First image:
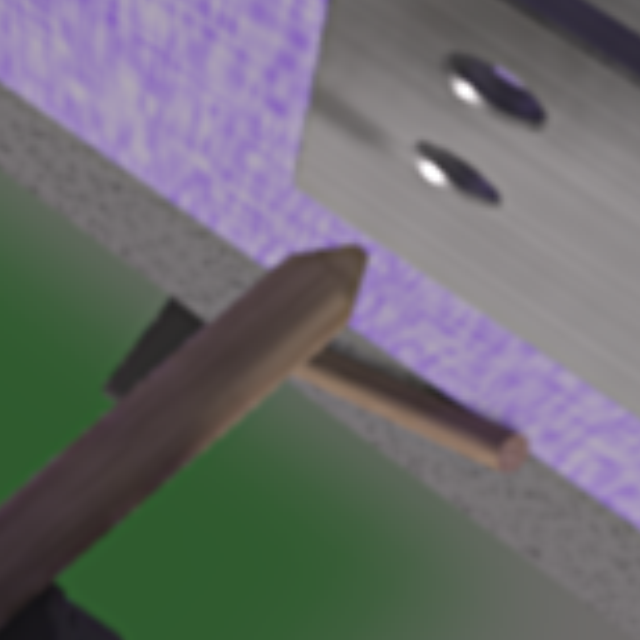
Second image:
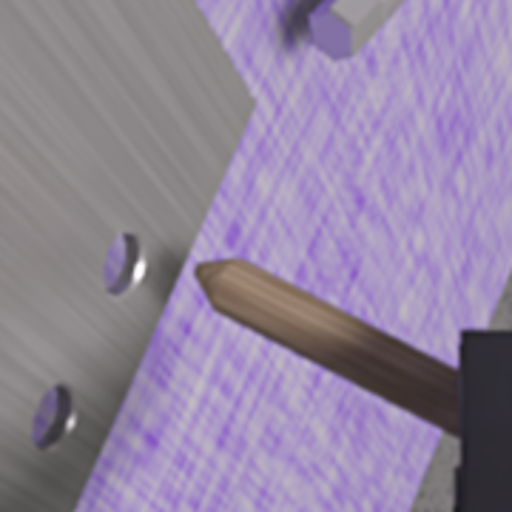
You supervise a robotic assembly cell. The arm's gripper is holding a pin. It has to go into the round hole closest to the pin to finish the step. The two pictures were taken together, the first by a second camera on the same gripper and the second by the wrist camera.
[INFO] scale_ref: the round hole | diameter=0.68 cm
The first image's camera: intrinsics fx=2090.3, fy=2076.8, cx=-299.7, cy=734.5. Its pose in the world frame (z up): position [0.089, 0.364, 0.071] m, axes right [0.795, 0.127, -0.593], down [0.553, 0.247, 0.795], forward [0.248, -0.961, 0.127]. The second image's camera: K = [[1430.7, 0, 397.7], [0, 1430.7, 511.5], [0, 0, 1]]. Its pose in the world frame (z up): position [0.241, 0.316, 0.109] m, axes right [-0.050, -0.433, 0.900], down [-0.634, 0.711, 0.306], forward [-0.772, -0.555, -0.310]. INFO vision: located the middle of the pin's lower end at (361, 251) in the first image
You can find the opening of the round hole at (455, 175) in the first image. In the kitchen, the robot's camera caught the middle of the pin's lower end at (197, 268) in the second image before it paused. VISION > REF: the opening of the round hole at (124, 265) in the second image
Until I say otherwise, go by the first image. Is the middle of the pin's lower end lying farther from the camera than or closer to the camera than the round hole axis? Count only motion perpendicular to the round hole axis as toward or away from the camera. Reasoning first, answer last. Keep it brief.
The first image: tip at (361, 251), round hole at (455, 175)
The second image: tip at (197, 268), round hole at (124, 265)
Let g be the gap along the axis, d the offset away from the first image's camera, and s the offset to the right in the first image
s ≈ -1.8 mm
In the first image it looks 7.4 mm out along the axis: 0.96 g + 0.28 d = 7.4
In the second image it looks -1.9 mm across the axis (down is positive): -0.93 d - 0.36 s = -1.9
Solving: g = 6.9 mm, d = 2.7 mm
So: farther
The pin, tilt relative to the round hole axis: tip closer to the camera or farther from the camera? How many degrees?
farther, 7°
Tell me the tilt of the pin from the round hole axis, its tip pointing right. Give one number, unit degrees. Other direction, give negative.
11
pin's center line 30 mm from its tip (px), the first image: (31, 538)
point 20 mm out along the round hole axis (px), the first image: (268, 416)
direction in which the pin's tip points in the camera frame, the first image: [0.75, -0.66, -0.03]
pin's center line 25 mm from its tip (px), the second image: (403, 375)
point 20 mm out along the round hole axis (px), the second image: (290, 315)
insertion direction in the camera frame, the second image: [-0.90, -0.31, 0.31]
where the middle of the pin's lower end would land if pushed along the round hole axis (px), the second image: (141, 252)
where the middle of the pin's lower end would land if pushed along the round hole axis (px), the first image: (425, 168)
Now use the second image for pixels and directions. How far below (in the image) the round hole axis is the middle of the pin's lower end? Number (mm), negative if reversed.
-1.8
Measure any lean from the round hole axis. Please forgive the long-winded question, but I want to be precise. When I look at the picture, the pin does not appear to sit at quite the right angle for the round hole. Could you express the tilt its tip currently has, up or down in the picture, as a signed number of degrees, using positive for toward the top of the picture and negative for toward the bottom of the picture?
+10°
